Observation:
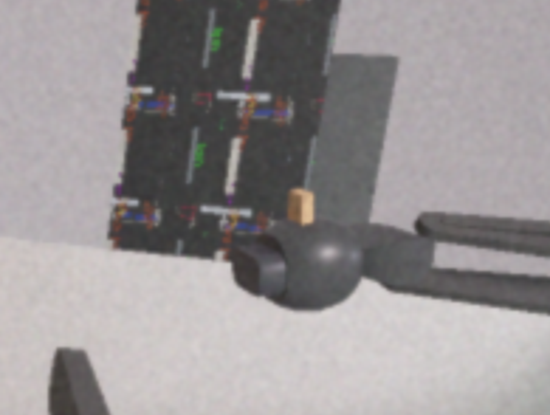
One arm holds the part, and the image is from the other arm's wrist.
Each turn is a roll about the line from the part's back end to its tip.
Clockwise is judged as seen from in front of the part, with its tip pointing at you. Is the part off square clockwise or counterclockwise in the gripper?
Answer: Counterclockwise

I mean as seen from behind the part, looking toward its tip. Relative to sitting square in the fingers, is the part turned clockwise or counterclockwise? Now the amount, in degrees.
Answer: Clockwise, 30°

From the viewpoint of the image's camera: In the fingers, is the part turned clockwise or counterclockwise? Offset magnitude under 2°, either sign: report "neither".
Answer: Counterclockwise
